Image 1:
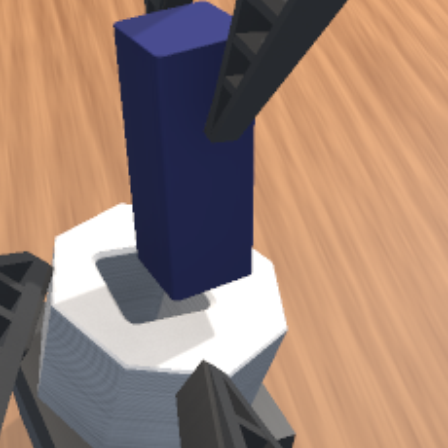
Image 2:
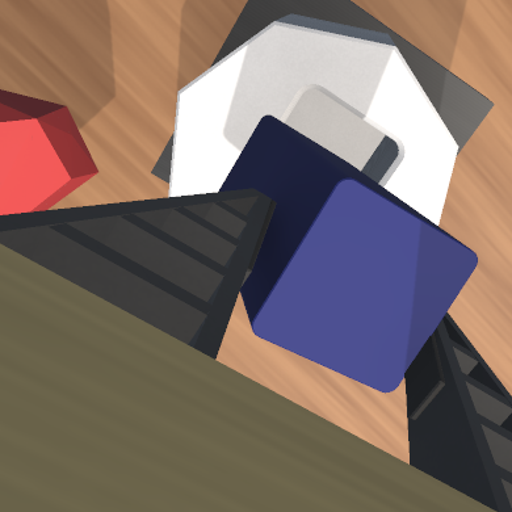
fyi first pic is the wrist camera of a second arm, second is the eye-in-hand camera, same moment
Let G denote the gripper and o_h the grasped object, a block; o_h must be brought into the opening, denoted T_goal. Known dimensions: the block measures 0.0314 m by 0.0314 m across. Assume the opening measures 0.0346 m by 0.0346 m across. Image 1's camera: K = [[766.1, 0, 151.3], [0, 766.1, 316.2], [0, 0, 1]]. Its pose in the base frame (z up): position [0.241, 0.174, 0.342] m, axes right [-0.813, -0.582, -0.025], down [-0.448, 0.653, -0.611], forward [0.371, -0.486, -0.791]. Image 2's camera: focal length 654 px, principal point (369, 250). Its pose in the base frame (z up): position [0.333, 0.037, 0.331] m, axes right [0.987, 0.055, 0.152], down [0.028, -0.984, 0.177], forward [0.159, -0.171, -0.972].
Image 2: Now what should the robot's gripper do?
Tilt the block's back end 15 degrees left and 8 degrees away from the camera, pivoting on its tip. Shift the block 1.1 cm right and 0.6 cm towards the camera. Then slide it straight in.
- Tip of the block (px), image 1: (193, 264)
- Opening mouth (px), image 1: (153, 280)
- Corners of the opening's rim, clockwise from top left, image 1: (92, 256), (174, 242), (215, 304), (130, 322)
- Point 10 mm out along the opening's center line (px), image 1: (159, 260)
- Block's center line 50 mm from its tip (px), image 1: (187, 136)
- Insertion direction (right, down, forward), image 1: [-0.20, 0.68, 0.71]
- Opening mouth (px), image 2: (326, 163)
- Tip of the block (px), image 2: (284, 186)
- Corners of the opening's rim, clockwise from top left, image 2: (308, 84), (404, 148), (343, 236), (250, 178)
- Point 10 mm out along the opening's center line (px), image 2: (325, 172)
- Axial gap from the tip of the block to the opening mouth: 1.3 cm
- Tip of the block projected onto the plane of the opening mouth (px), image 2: (288, 173)
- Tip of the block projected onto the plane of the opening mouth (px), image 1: (185, 291)
